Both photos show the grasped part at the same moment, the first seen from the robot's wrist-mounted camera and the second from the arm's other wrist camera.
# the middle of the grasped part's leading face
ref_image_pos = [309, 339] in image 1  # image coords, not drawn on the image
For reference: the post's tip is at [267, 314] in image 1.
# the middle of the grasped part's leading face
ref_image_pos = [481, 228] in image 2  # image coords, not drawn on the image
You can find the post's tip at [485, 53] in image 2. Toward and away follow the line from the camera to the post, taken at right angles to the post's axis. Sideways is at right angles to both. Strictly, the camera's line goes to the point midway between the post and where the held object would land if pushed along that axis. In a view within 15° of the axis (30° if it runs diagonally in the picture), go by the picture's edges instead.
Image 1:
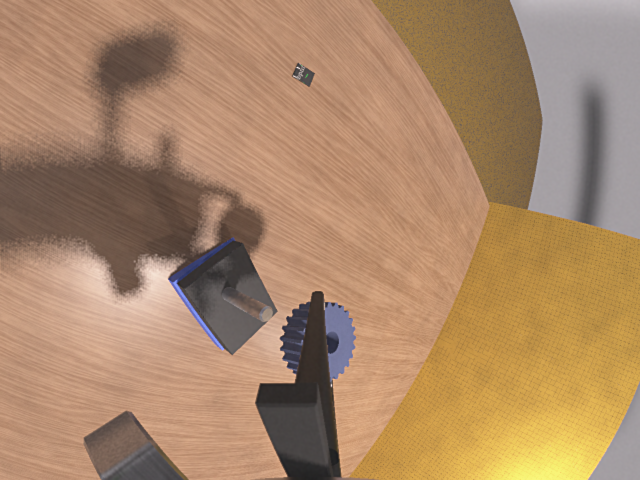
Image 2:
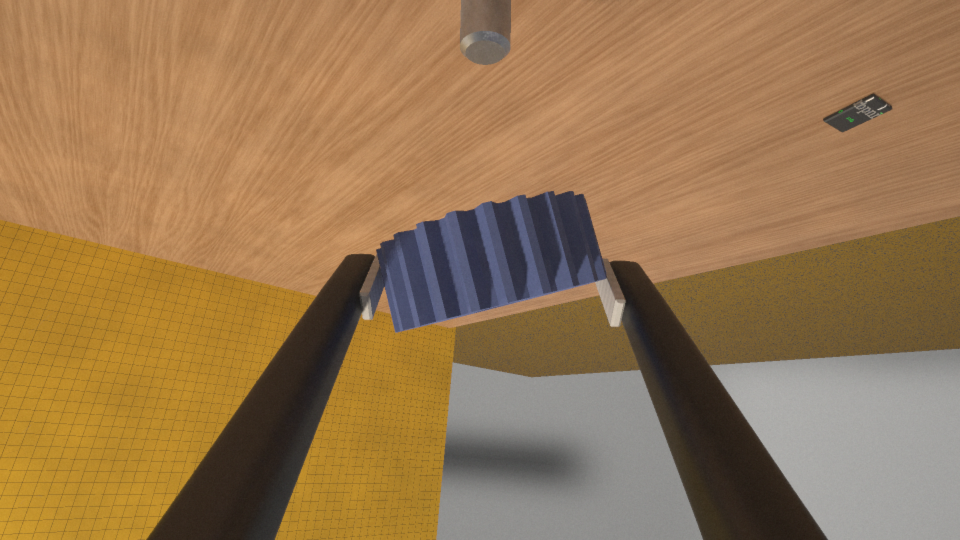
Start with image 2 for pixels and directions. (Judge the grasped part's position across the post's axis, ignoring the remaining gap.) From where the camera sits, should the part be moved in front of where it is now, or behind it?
behind

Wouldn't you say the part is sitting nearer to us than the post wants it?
Yes

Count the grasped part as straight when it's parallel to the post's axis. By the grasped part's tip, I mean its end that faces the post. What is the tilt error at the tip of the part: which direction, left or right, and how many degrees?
Left, 15°

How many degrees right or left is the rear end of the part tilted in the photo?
15° right.
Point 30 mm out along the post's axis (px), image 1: [297, 329]
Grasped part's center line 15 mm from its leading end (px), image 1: [328, 342]
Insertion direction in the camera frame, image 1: [-0.74, -0.13, 0.66]
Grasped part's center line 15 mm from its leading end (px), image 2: [498, 296]
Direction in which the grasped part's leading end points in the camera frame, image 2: [-0.25, -0.96, 0.10]
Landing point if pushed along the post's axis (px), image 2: [484, 45]
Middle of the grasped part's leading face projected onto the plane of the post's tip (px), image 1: [264, 316]

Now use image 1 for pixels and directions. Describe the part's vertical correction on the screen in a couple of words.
Move it up
